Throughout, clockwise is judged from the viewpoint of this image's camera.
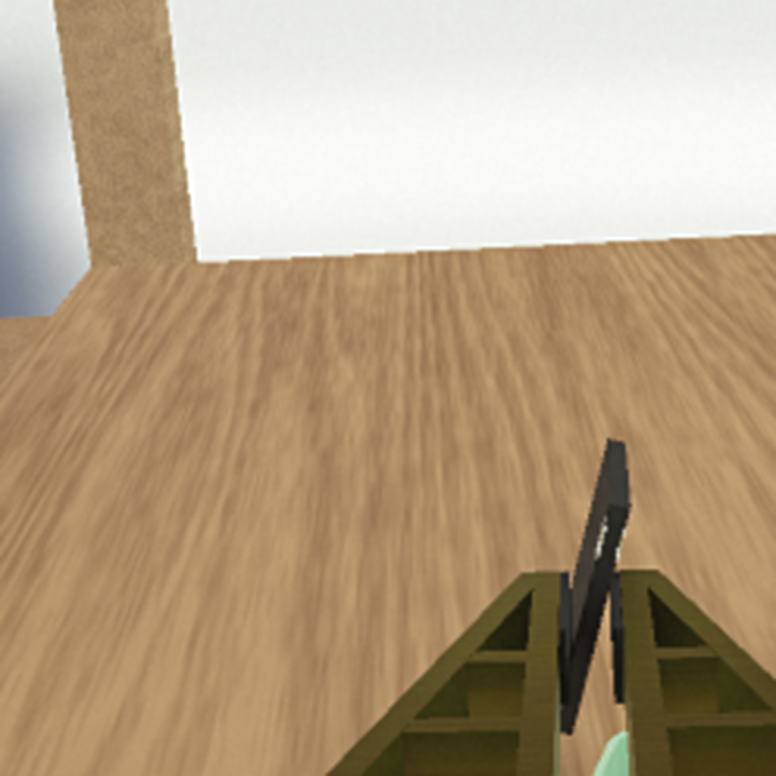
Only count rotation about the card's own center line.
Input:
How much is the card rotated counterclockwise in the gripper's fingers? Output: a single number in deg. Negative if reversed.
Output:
-15
